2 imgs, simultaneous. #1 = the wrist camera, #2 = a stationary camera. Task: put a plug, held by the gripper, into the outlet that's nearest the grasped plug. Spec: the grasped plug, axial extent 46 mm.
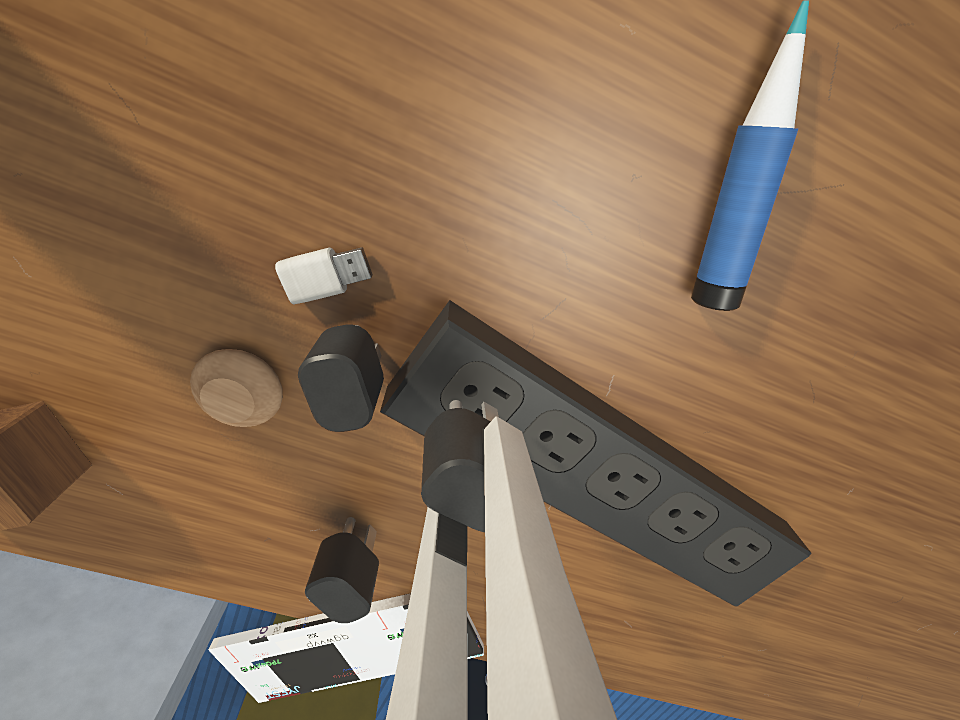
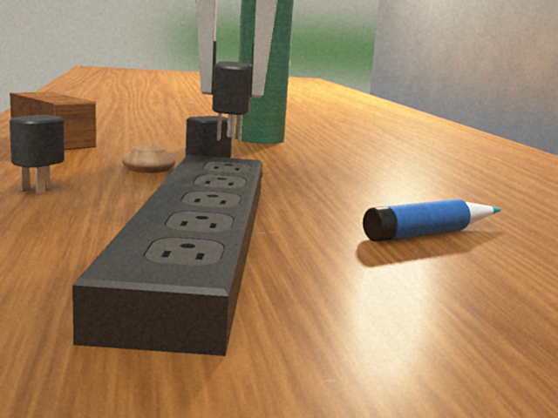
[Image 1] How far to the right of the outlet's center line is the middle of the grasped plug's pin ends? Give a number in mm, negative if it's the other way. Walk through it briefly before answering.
Leading end at (468, 411), outlet at (482, 397)
Gap along the axis ≈ 16.3 mm
Pushed straight in, it lands at (468, 389)
Its miss has a component of 13.6 px to the left
Scale that way ≈ 2.42 px/mm
Offset = 13.6 / 2.42 = 5.6 mm
Answer: -5.6

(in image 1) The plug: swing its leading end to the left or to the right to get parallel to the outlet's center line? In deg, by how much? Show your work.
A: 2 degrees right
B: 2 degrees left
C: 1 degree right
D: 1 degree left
Leading end at (468, 411)
30 mm back along its center line: (473, 464)
If it were straight, that would be at (469, 463)
The difference has a component of 4.1 px to the right
At about 3.09 px/mm, that's 4.1 / 3.09 = 1.3 mm
Its rear end leans asin(1.3 / 30) = 2° that way, so its leading end points to the left
Answer: A

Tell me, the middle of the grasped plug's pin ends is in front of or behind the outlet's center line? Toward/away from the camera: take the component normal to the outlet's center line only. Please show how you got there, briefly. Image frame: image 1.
Image 1: leading end at (468, 411), outlet at (482, 397)
Image 2: leading end at (229, 139), outlet at (227, 166)
Let g be the gap along the axis, d the offset away from image 1's camera, and s the offset to the right in image 1
s ≈ -5.6 mm
In image 1 it looks 4.9 mm out along the axis: 0.53 g + 0.85 d + 0.02 s = 4.9
In image 2 it looks 17.4 mm out along the axis: 0.98 g - 0.11 d - 0.17 s = 17.4
Solving: g = 16.3 mm, d = -4.3 mm
Answer: In front

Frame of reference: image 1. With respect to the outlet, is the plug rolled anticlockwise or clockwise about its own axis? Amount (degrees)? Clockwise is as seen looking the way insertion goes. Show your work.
Across its leading end, its midline runs from (450, 401) to (485, 421)
Matched to the outlet, that would run from (450, 401) to (485, 421)
So it's rolled about 0°
Answer: 0 degrees

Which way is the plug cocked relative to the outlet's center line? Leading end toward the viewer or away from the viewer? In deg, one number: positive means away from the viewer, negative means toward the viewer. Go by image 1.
-1
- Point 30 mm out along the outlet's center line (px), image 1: (484, 442)
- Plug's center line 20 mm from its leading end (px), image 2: (231, 107)
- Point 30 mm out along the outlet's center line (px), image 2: (229, 118)
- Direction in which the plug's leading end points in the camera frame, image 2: [-0.08, 0.95, 0.31]
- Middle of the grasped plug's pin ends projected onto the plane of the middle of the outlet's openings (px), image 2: (228, 164)

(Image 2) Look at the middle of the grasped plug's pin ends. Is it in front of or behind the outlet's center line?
Behind

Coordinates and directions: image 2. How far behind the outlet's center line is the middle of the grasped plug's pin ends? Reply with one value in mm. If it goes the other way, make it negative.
+7.0
